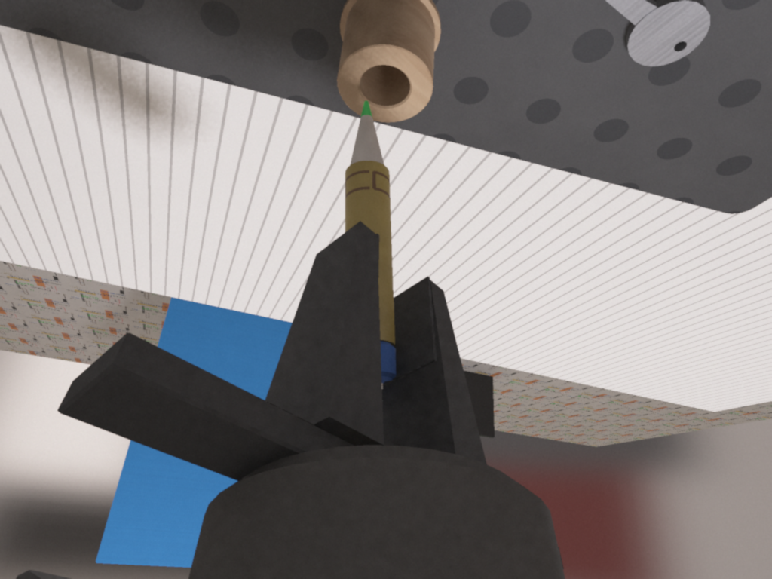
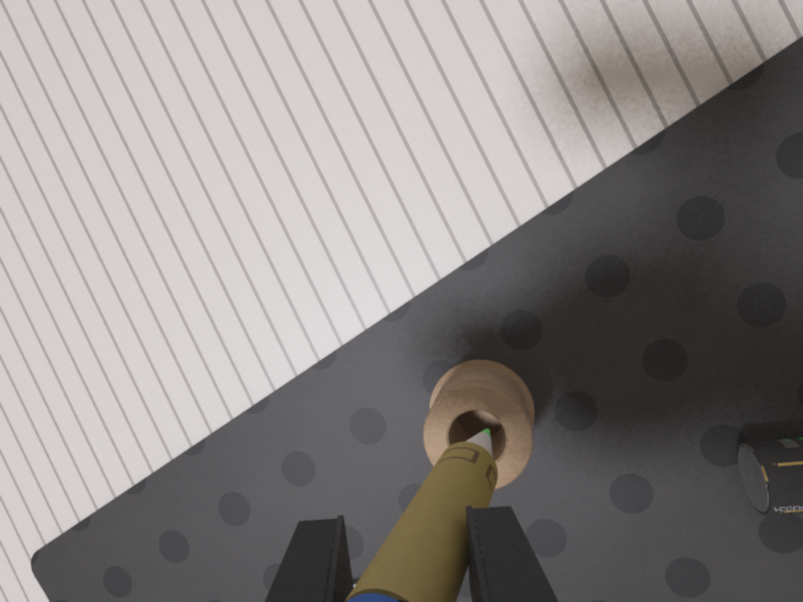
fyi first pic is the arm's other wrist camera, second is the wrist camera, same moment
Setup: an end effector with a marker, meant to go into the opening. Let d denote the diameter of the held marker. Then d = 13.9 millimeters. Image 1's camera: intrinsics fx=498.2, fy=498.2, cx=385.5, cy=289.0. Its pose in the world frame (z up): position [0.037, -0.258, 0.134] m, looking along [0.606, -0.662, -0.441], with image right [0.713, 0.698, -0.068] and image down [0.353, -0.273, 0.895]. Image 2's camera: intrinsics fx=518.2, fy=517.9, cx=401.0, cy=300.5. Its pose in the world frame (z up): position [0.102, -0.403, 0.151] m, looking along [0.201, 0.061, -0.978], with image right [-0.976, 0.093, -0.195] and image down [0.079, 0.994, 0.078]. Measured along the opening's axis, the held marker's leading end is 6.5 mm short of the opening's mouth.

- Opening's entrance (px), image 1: (384, 87)
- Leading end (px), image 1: (366, 102)
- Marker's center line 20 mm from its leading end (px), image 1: (367, 152)
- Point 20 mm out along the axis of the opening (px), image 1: (380, 132)
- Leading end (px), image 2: (487, 431)
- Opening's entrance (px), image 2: (476, 438)
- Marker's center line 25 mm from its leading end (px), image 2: (470, 465)
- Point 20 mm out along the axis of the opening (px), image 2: (472, 465)
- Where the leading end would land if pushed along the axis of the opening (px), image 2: (488, 424)
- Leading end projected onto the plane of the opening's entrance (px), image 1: (368, 88)
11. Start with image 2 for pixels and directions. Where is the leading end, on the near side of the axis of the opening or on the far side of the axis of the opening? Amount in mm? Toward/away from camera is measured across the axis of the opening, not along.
5 mm to the near side
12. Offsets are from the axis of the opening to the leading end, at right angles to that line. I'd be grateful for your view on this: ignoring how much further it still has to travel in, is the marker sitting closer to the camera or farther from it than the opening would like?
closer
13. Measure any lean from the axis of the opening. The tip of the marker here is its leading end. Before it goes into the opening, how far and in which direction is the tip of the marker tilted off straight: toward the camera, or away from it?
2° toward the camera
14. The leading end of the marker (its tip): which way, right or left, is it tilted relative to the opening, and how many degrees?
Right, 7°
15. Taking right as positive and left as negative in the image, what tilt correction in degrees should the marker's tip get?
-7°
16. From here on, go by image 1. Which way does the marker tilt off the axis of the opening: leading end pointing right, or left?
Left
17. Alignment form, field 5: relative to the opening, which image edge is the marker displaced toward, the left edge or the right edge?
Left edge
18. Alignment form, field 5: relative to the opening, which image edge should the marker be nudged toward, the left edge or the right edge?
Right edge
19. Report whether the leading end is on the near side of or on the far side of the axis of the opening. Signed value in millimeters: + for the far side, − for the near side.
1
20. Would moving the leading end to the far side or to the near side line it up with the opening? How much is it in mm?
1 mm to the near side
